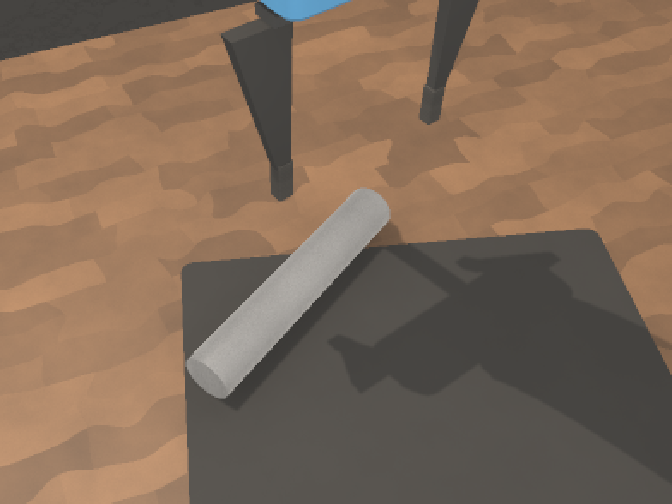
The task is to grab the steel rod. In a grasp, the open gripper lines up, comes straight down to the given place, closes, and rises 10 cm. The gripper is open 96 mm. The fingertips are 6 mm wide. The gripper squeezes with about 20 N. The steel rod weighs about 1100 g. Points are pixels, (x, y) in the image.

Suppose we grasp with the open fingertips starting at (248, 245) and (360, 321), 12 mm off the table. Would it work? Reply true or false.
true
